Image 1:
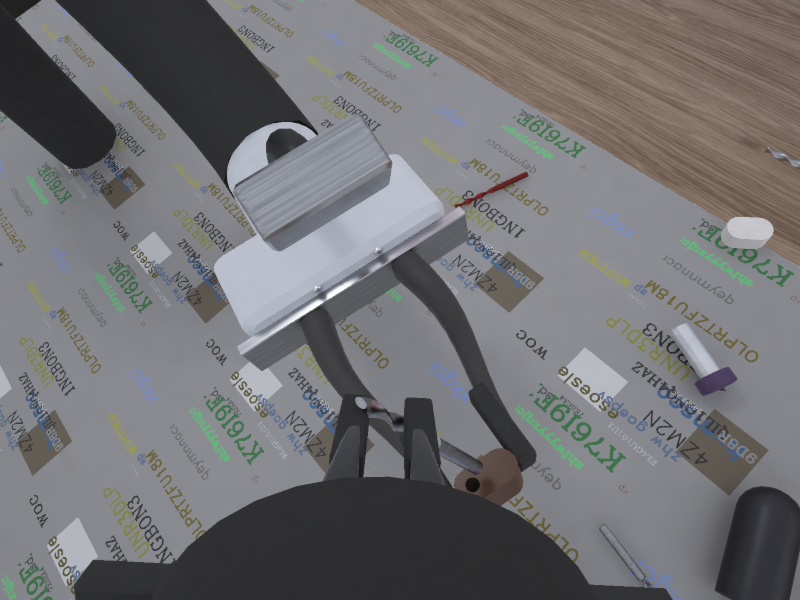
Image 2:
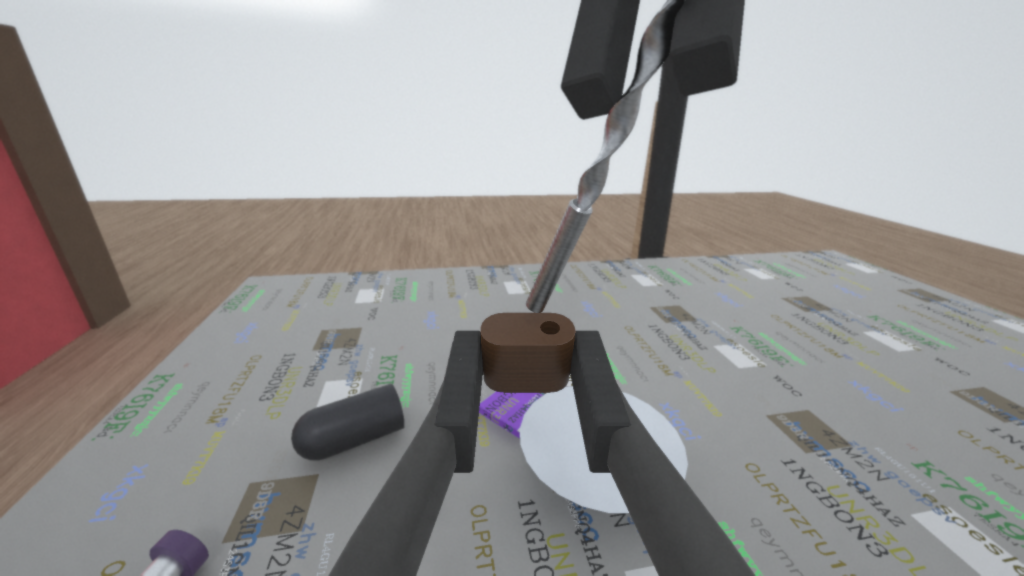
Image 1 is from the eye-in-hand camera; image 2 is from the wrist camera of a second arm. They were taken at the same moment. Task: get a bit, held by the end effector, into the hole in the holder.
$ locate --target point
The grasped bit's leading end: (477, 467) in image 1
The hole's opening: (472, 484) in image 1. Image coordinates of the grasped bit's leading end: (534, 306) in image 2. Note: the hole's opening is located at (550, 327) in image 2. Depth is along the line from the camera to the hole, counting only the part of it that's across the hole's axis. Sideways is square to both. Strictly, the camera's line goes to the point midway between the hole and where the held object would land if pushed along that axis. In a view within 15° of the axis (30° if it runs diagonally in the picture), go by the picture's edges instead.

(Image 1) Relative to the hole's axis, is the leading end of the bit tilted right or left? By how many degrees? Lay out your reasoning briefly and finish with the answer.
Leading end at (477, 467)
50 mm back along its center line: (404, 427)
If it were straight, that would be at (449, 413)
The difference has a component of 46.6 px left
At about 3.34 px/mm, that's 46.6 / 3.34 = 14.0 mm
Its back end leans asin(14.0 / 50) = 16° that way, so its leading end points right
=> Right, 16°
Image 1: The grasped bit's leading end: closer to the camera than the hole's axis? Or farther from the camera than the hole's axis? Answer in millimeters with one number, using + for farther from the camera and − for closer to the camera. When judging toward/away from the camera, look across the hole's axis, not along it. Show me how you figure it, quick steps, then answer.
Image 1: leading end at (477, 467), hole at (472, 484)
Image 2: leading end at (534, 306), hole at (550, 327)
Let g be the gap along the axis, d the offset away from image 1's camera, and s the offset to the right in image 1
s ≈ 4.6 mm
In image 1 it looks 4.2 mm out along the axis: 0.32 g + 0.95 d - 0.03 s = 4.2
In image 2 it looks 5.1 mm out along the axis: 0.73 g - 0.68 d - 0.02 s = 5.1
Solving: g = 8.7 mm, d = 1.7 mm
=> +1.7
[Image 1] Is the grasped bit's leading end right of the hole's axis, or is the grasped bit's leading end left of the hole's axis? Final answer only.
Right
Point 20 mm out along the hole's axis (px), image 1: (462, 467)
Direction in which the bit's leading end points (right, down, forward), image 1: [0.55, 0.47, 0.70]
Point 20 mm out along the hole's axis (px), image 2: (554, 268)
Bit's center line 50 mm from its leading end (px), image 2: (619, 124)
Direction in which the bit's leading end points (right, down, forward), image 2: [-0.27, 0.70, 0.66]
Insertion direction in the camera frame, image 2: [0.00, 0.80, 0.60]
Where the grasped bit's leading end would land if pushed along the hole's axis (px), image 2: (533, 330)
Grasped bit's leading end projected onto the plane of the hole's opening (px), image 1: (481, 475)
